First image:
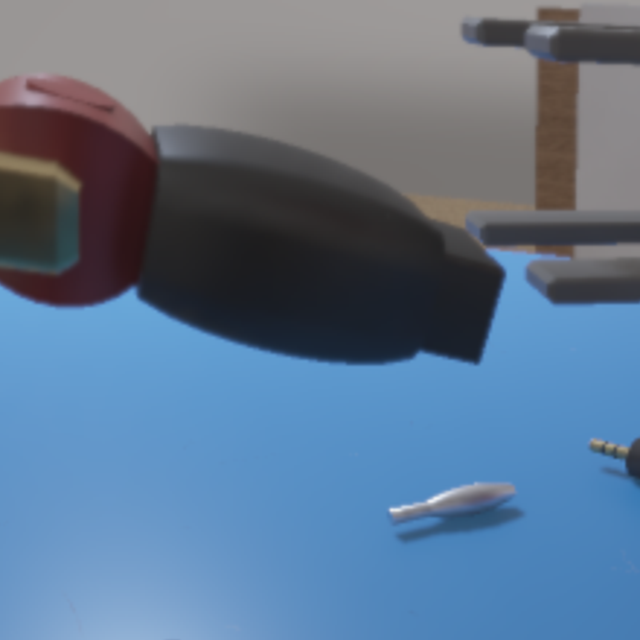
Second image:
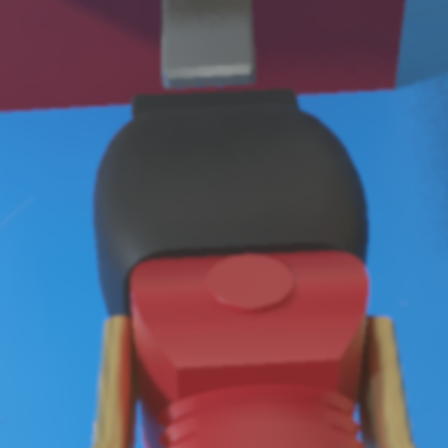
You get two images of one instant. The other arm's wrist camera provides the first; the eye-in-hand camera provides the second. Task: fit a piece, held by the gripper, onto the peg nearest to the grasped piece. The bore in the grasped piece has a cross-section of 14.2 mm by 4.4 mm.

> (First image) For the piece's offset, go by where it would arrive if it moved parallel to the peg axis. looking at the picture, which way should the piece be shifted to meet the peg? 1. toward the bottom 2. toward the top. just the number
2
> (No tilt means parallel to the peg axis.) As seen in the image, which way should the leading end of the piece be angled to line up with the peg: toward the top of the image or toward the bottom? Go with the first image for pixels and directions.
top
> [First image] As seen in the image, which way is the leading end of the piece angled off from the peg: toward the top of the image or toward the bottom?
bottom
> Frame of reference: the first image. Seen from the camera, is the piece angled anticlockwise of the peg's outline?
No
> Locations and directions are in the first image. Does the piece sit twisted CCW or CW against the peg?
It sits twisted 3° CW.
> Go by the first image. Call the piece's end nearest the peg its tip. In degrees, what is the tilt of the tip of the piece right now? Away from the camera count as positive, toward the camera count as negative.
+8°
